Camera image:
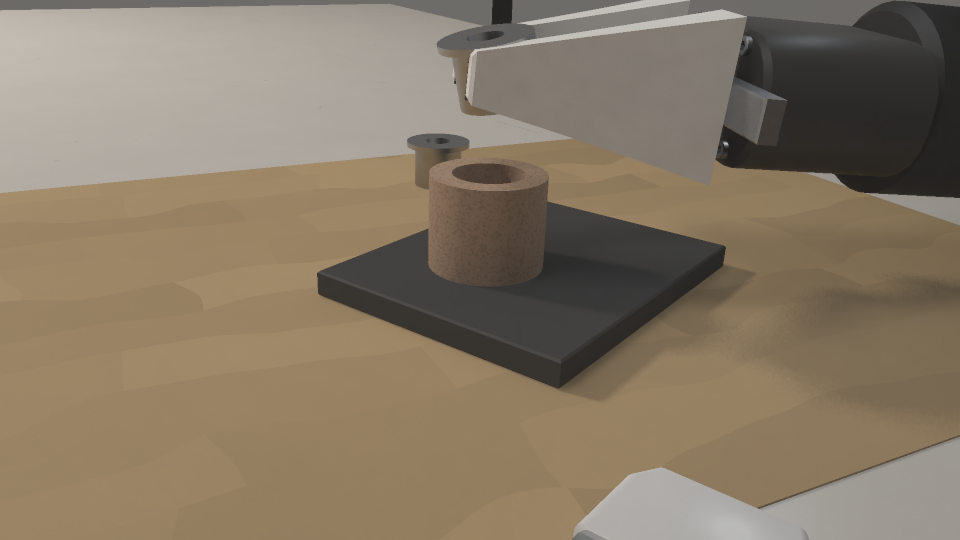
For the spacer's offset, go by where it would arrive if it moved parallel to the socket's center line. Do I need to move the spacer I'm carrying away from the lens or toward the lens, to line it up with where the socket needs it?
I need to move it away from the lens.
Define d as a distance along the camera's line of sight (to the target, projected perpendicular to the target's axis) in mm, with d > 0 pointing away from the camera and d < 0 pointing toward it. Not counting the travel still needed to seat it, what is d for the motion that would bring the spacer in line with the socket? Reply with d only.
5
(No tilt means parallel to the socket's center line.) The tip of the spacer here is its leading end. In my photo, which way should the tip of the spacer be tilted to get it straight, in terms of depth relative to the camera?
Toward the camera
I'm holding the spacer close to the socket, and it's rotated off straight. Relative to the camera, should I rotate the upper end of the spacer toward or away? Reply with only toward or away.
away
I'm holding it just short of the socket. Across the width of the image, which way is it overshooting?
To the right.
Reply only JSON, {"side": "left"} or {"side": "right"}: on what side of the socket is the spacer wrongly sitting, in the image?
{"side": "right"}
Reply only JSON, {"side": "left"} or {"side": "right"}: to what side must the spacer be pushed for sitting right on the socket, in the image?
{"side": "left"}
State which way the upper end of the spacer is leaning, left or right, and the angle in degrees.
Left, 10 degrees
